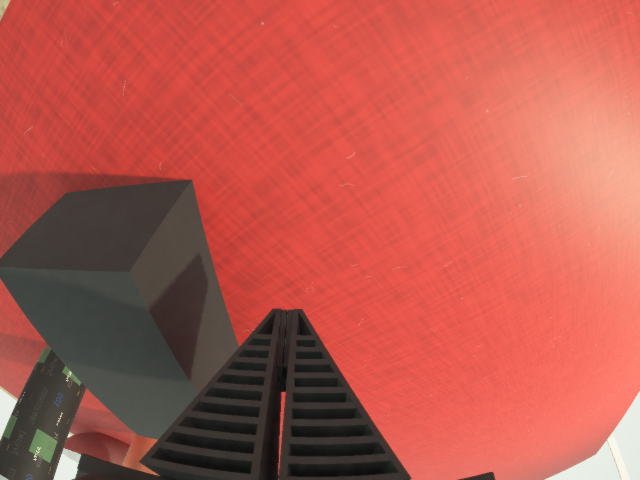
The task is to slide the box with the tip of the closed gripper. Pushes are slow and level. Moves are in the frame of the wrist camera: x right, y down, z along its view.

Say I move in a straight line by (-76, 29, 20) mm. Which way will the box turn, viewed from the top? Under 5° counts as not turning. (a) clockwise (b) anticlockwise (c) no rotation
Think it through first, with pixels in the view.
The push goes from (288, 323) to (145, 360).
In the view, it goes mostly left.
The center of mass is at (150, 343). Projected to the push's height, it's at (144, 358).
The push's line passes through the center of mass.
Pushing left, through the center of mass, slides it with almost no turn.
Answer: c

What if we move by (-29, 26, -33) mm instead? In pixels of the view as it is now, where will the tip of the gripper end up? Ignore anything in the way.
(189, 420)

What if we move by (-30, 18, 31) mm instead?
(233, 341)

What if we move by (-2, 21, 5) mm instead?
(285, 370)
